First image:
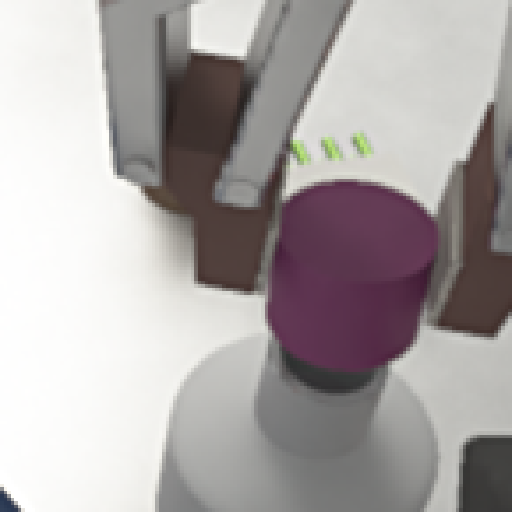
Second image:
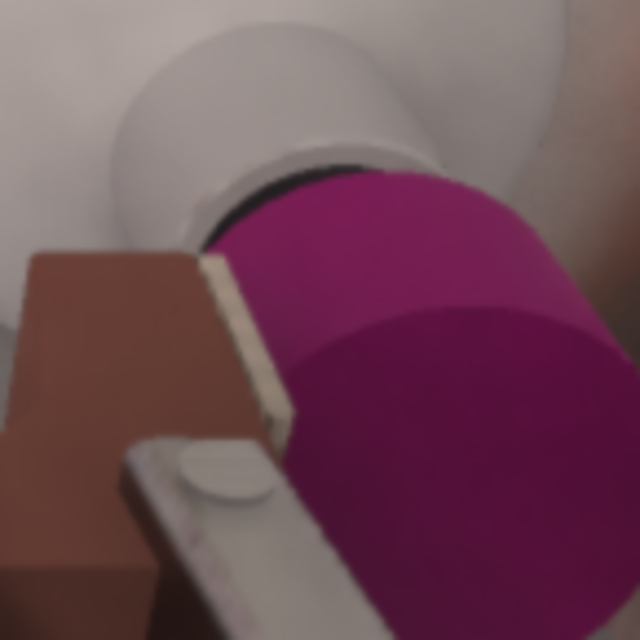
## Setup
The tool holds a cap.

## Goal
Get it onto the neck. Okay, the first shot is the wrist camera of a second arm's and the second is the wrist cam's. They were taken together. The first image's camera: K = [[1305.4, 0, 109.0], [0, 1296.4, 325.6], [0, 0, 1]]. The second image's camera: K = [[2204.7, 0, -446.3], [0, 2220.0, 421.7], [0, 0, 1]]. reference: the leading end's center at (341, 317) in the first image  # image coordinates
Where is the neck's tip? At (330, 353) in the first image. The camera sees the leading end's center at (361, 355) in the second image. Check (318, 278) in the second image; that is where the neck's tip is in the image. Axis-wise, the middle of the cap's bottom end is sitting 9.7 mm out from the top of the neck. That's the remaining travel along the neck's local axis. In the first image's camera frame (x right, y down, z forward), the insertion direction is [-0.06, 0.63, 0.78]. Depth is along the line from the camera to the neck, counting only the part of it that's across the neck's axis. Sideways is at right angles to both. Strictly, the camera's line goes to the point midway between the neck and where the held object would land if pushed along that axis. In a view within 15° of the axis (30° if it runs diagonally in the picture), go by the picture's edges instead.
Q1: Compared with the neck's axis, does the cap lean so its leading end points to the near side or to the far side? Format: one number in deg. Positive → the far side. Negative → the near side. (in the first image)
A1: -6

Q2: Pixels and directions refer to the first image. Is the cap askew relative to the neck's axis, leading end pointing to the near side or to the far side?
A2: near side

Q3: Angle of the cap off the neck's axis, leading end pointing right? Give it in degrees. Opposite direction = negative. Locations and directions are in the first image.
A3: 6

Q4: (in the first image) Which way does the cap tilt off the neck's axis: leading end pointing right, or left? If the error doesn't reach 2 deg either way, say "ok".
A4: right
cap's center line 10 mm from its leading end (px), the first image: (349, 272)
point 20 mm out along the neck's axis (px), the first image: (354, 278)
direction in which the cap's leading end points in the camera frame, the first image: [0.00, 0.72, 0.69]
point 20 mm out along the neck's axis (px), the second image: (408, 453)
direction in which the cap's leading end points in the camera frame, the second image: [0.09, -0.48, 0.87]
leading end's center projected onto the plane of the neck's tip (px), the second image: (319, 276)
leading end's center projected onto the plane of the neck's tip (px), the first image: (330, 353)
